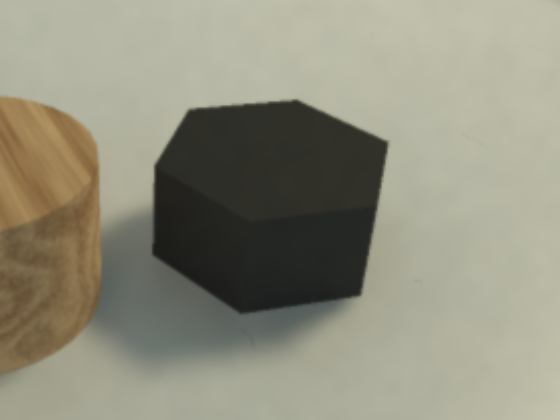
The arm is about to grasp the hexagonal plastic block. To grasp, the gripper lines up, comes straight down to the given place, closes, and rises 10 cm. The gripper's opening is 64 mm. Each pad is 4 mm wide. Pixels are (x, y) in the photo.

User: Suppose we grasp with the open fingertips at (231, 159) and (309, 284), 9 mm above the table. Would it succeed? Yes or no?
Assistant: Yes
